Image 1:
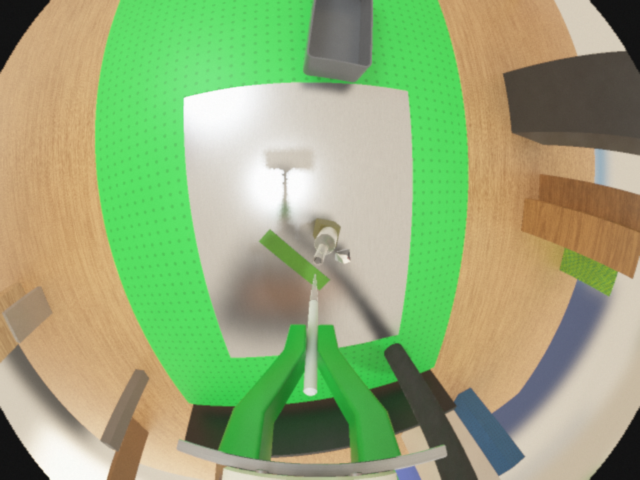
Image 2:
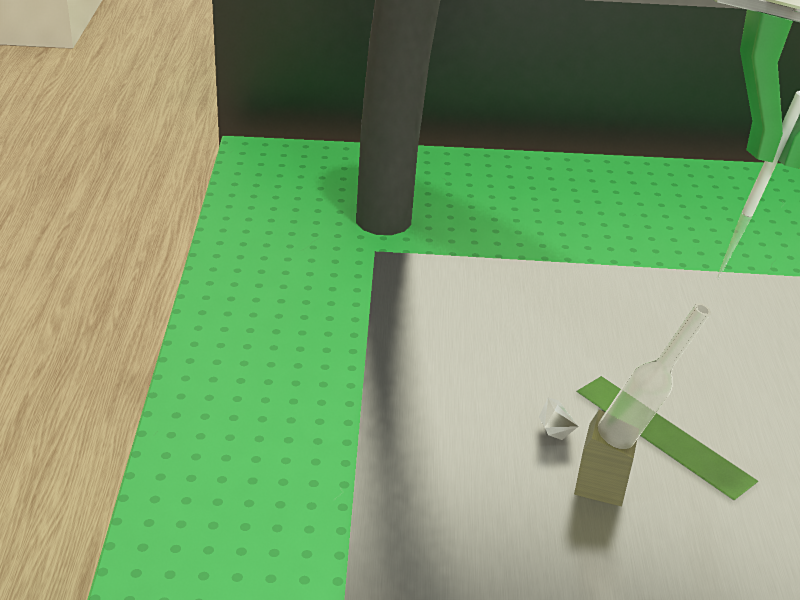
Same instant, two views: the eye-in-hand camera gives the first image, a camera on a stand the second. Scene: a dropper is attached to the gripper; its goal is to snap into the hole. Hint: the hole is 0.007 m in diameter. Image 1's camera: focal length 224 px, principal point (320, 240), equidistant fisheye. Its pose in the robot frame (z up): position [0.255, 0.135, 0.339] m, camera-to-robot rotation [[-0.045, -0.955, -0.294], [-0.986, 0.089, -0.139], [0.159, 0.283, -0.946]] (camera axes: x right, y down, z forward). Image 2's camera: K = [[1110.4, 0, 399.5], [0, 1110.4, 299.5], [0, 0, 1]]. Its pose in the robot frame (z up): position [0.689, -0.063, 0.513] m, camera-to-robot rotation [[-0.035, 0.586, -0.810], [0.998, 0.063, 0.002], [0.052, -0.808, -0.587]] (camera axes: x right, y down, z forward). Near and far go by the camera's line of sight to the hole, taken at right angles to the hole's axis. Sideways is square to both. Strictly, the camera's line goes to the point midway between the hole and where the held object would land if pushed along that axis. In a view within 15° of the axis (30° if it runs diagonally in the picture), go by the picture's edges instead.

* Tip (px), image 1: (315, 274)
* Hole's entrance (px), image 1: (317, 260)
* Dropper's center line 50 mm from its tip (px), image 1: (313, 308)
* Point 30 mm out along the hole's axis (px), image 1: (312, 272)
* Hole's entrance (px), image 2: (702, 309)
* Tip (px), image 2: (717, 278)
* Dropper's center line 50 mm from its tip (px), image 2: (752, 203)
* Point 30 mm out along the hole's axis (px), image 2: (729, 270)
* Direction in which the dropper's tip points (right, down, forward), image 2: [-0.21, 0.80, 0.56]
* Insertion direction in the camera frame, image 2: [-0.33, 0.71, 0.62]
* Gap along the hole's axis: 18.1 mm
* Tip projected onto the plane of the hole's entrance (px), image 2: (701, 301)
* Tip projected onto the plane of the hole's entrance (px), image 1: (317, 267)
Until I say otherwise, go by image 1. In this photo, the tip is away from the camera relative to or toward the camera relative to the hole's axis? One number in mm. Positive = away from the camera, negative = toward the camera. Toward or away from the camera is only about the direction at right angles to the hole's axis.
6.2
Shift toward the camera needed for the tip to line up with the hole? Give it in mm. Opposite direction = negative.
6.2
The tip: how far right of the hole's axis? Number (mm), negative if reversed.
2.4
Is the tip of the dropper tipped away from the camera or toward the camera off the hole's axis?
Toward
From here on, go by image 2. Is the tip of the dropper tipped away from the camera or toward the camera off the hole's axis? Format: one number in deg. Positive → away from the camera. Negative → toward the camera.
-1.7
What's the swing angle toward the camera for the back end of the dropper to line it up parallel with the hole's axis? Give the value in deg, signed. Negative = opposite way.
1.7
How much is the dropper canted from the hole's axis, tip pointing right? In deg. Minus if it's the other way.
8.8
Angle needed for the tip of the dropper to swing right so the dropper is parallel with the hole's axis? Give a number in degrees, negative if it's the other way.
-8.8
